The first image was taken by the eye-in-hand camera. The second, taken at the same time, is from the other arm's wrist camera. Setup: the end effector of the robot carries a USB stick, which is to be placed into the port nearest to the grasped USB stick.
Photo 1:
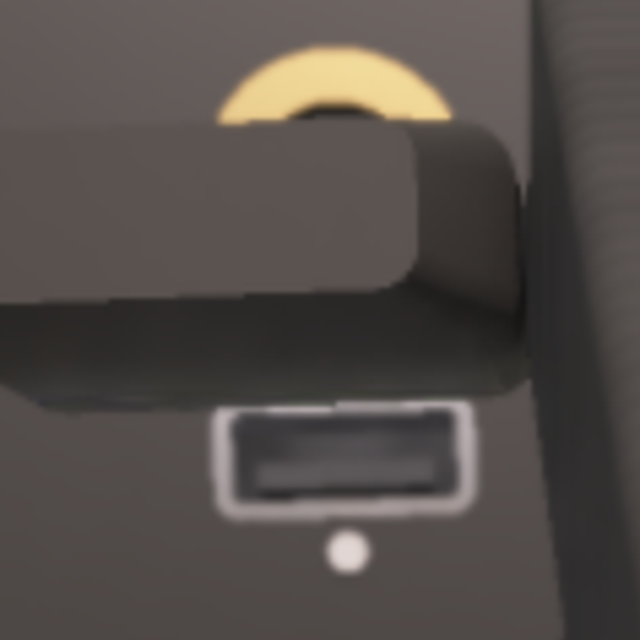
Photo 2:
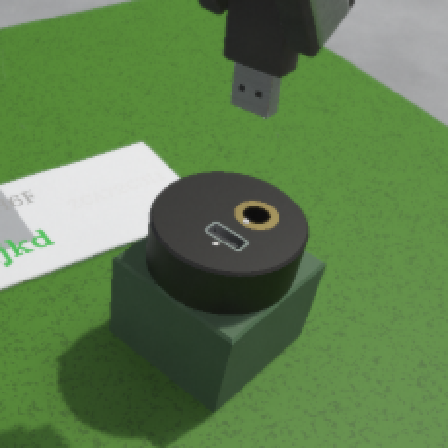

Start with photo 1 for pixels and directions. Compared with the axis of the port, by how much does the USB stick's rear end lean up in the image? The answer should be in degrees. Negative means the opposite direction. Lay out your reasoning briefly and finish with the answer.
Leading end at (318, 351)
30 mm back along its center line: (202, 227)
If it were straight, that would be at (289, 225)
The difference has a component of 3.0 px down in the image
At about 32.35 px/mm, that's 3.0 / 32.35 = 0.1 mm
Its rear end leans asin(0.1 / 30) = 0° that way
Answer: 0
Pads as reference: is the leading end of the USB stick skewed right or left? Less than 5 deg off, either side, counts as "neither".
Right
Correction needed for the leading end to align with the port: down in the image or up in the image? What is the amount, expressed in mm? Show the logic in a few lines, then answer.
Leading end at (318, 351), port at (344, 456)
Gap along the axis ≈ 44.0 mm
Pushed straight in, it lands at (341, 455)
Its miss has a component of 0.7 px up in the image
Scale that way ≈ 18.25 px/mm
Offset = 0.7 / 18.25 = 0.0 mm
Answer: 0.0 mm
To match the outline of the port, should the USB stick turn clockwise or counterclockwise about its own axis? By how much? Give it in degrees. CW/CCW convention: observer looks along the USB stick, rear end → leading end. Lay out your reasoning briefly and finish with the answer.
Across its leading end, its midline runs from (169, 357) to (466, 345)
Matched to the port, that would run from (169, 357) to (466, 345)
So it's rolled about 0°
Answer: 0 deg
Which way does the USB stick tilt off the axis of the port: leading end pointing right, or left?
Right
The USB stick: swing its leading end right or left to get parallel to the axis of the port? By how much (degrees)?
Left, 5 deg
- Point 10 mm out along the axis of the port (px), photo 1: (340, 437)
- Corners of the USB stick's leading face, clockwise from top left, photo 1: (168, 301), (465, 290), (468, 400), (171, 412)
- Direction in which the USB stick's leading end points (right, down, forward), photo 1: [0.01, 0.07, 1.00]
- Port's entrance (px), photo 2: (226, 236)
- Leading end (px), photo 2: (253, 108)
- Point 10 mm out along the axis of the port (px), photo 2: (232, 211)
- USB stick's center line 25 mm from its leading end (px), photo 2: (265, 9)
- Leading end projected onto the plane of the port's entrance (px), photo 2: (226, 236)
